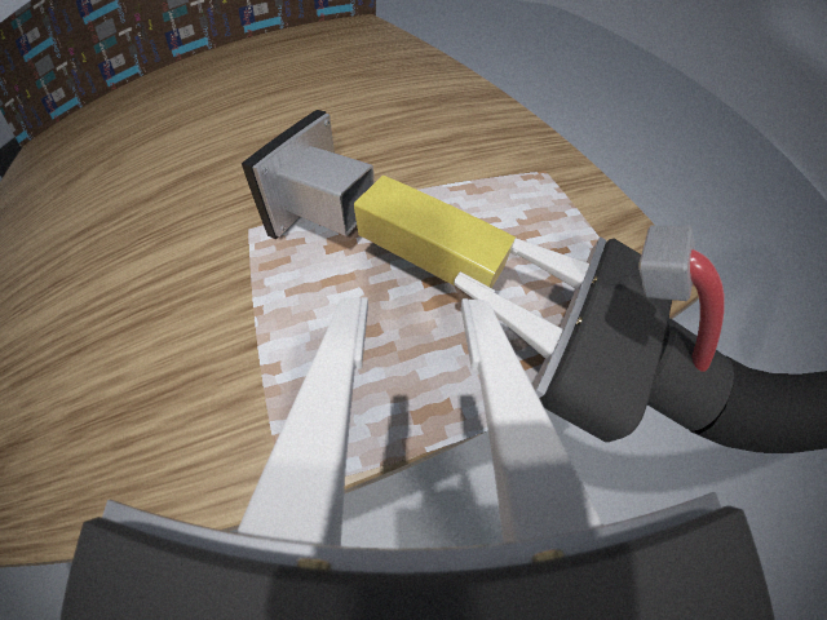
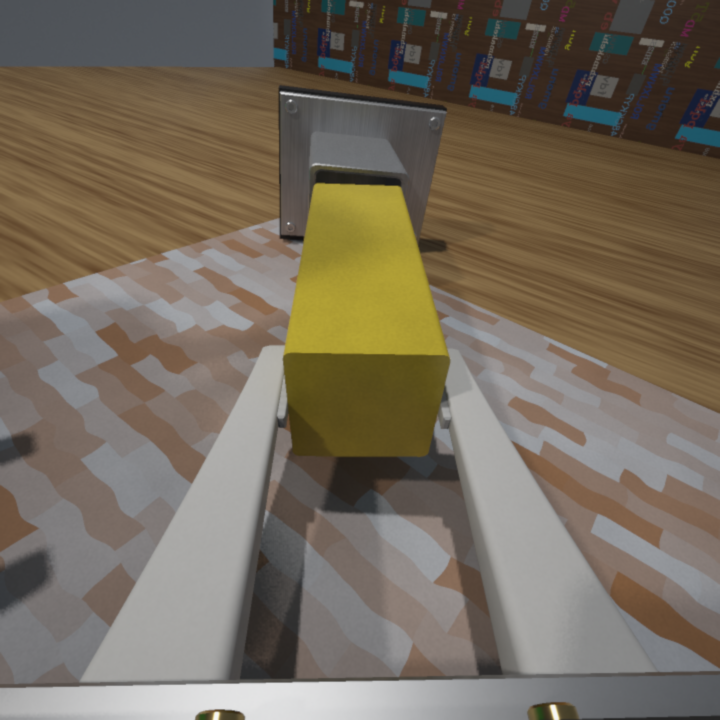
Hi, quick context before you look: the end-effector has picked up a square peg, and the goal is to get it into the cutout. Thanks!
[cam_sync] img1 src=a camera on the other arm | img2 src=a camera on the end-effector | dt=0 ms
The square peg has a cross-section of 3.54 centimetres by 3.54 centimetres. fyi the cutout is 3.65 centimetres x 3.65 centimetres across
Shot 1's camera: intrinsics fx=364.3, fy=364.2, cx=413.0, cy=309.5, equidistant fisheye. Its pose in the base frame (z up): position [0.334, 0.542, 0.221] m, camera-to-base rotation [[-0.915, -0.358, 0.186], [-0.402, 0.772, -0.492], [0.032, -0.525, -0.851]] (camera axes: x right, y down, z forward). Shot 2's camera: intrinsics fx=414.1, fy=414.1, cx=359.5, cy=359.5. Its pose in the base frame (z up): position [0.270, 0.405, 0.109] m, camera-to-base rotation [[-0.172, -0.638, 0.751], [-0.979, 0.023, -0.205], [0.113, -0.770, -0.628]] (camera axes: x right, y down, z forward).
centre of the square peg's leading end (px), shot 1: (371, 205)
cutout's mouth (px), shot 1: (359, 200)
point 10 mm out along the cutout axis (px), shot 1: (370, 205)
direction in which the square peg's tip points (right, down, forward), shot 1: [-0.84, -0.48, 0.23]
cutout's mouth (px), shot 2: (355, 218)
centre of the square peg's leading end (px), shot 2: (356, 227)
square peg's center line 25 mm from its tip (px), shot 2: (357, 255)
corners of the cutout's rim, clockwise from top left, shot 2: (316, 171), (402, 179), (389, 259), (312, 253)
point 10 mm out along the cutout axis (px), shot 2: (357, 227)
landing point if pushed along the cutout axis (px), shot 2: (354, 218)
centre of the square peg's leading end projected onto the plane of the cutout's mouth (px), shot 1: (359, 201)
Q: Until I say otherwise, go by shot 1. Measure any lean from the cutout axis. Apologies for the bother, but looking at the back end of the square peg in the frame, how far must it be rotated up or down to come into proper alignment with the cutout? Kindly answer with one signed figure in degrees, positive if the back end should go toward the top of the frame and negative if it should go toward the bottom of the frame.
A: +3°
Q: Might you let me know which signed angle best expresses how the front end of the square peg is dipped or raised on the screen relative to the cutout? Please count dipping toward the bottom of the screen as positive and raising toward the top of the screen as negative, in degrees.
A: -3°
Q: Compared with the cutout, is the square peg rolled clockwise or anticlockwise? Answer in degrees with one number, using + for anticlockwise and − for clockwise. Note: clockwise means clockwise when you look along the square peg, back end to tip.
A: 4
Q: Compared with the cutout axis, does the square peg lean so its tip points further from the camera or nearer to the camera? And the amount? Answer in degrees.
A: 1° further
